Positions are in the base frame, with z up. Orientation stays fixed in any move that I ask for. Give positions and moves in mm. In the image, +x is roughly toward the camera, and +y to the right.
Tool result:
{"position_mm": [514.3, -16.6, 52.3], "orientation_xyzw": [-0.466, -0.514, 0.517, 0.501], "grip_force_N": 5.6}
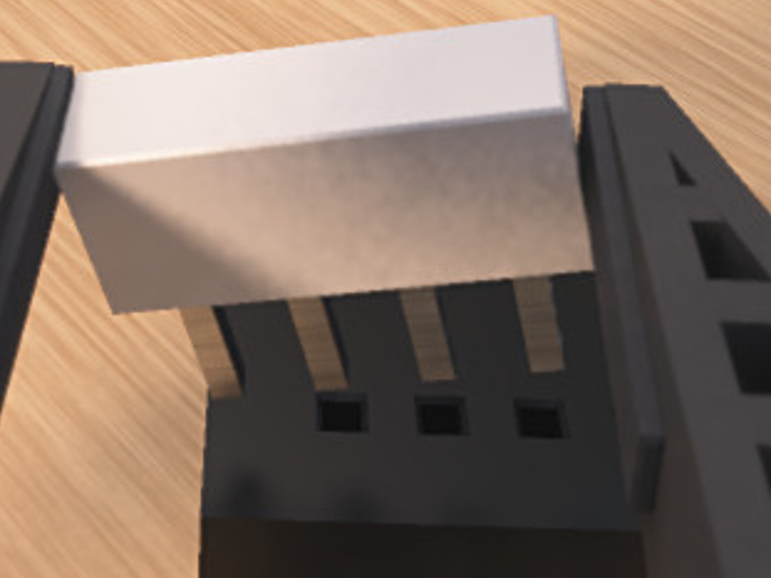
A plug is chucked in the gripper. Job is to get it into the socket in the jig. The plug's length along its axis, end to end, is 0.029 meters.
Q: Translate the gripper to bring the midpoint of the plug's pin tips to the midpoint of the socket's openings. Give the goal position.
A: [507.9, -7.9, 42.4]
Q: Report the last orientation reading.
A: [-0.466, -0.514, 0.517, 0.501]
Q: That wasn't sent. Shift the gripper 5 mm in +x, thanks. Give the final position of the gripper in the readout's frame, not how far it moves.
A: [519.3, -16.6, 52.3]
